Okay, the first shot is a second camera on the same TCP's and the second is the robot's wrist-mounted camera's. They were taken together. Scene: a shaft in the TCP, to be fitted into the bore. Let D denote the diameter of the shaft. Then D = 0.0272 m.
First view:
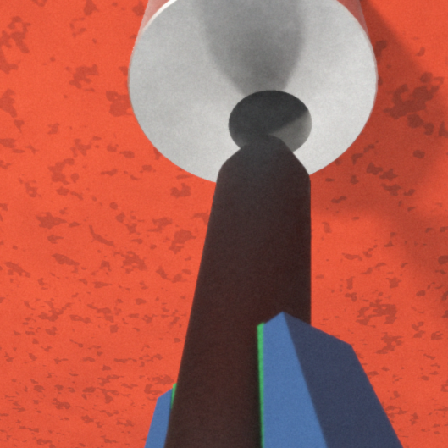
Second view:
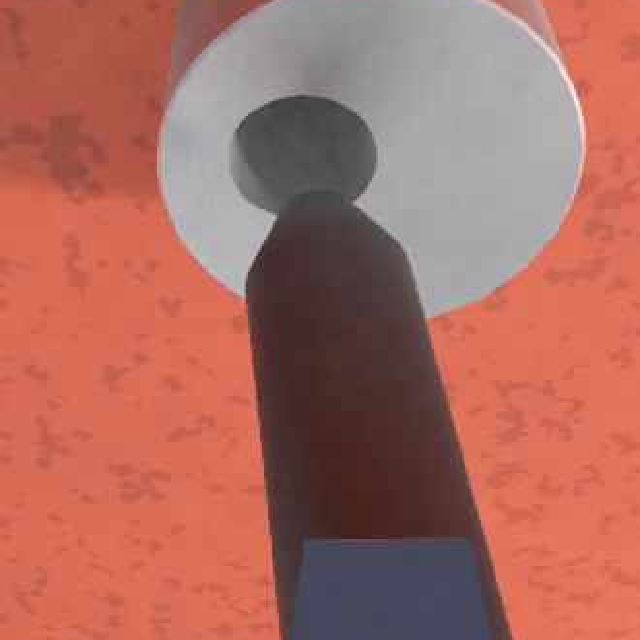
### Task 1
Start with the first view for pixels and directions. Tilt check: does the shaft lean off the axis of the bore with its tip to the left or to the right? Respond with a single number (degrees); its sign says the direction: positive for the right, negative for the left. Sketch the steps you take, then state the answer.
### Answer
Tip at [266, 153]
50 mm back along its center line: [255, 268]
If it were straight, that would be at [267, 278]
The difference has a component of 12.3 px to the left
At about 4.05 px/mm, that's 12.3 / 4.05 = 3.0 mm
Its rear end leans asin(3.0 / 50) = 3° that way, so its tip points to the right
So: +3
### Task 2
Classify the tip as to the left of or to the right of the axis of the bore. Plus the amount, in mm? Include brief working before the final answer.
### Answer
Tip at [266, 153], bore at [269, 125]
Gap along the axis ≈ 17.6 mm
Pushed straight in, it lands at [266, 120]
Its miss has a component of 3.7 px to the left
Scale that way ≈ 3.02 px/mm
Offset = 3.7 / 3.02 = 1.2 mm
So: 1.2 mm left
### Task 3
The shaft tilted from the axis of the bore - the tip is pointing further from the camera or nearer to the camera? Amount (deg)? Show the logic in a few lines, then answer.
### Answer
Tip at [266, 153]
50 mm back along its center line: [255, 268]
If it were straight, that would be at [267, 278]
The difference has a component of 8.5 px nearer to the camera
At about 2.65 px/mm, that's 8.5 / 2.65 = 3.2 mm
Its rear end leans asin(3.2 / 50) = 4° that way, so its tip points further from the camera
So: 4° further
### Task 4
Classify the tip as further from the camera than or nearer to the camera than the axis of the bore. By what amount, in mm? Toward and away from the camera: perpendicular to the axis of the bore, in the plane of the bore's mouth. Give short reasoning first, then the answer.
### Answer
The first view: tip at [266, 153], bore at [269, 125]
The second view: tip at [317, 221], bore at [302, 160]
Let g be the gap along the axis, d the offset away from the first view's camera, and s the offset to the right in the first view
s ≈ -1.2 mm
In the first view it looks 8.7 mm out along the axis: 0.58 g + 0.81 d = 8.7
In the second view it looks 10.7 mm out along the axis: 0.58 g - 0.59 d + 0.56 s = 10.7
Solving: g = 17.7 mm, d = -1.9 mm
So: 1.9 mm nearer
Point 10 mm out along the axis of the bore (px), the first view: [270, 143]
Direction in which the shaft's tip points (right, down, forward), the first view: [0.14, -0.61, 0.78]
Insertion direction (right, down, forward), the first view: [0.07, -0.66, 0.75]
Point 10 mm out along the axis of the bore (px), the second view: [303, 193]
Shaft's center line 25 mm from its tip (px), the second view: [335, 321]
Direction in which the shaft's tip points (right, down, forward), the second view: [-0.11, -0.69, 0.72]
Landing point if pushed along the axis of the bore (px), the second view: [314, 162]
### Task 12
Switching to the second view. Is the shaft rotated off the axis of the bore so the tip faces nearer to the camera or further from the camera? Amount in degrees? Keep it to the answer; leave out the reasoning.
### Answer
0°
